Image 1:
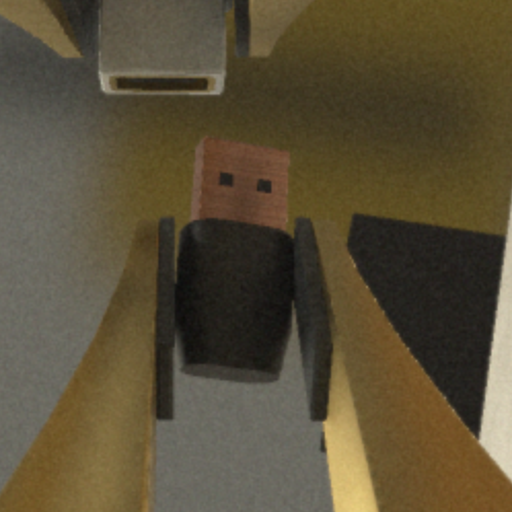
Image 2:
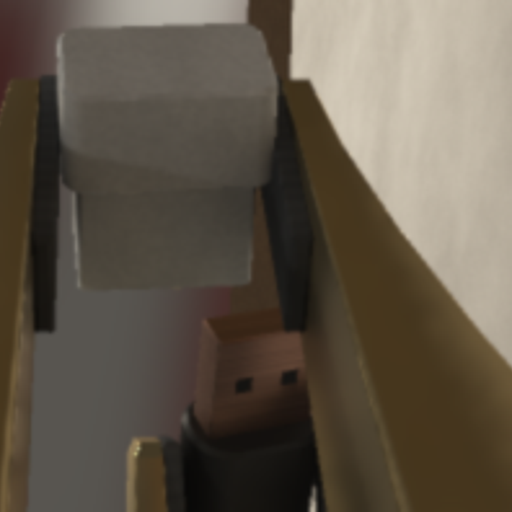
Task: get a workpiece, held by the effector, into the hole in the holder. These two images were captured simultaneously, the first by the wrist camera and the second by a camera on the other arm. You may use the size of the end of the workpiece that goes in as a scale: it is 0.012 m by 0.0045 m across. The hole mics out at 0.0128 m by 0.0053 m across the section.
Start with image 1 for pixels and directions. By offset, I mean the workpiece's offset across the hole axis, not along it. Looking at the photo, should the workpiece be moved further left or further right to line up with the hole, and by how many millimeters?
Further left, 11 mm
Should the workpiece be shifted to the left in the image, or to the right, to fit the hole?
It should be shifted to the left.
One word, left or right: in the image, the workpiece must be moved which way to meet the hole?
left
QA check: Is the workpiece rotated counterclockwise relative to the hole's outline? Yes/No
No
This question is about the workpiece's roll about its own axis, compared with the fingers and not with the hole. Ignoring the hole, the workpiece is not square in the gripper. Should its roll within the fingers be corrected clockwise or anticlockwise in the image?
Anticlockwise
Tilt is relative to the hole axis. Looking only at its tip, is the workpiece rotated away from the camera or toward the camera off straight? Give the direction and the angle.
Away from the camera, 7°
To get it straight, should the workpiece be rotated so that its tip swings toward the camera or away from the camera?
Toward the camera
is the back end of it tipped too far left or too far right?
left
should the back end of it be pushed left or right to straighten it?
right
